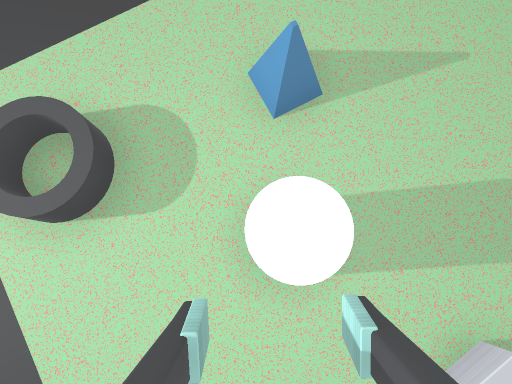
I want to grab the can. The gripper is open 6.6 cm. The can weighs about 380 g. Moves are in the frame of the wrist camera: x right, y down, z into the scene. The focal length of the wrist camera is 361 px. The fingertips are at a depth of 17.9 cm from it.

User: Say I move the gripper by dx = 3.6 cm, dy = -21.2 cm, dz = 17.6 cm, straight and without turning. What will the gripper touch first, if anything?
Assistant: The pyramid

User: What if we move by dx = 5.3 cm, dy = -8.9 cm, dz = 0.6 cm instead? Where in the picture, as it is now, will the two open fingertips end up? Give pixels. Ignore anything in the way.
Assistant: (313, 141) and (442, 137)

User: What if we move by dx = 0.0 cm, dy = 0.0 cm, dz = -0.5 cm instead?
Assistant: (207, 322) and (344, 318)

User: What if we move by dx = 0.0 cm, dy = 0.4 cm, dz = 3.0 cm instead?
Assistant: (215, 308) and (329, 304)

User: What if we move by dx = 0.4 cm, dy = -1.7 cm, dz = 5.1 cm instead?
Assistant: (224, 264) and (328, 261)
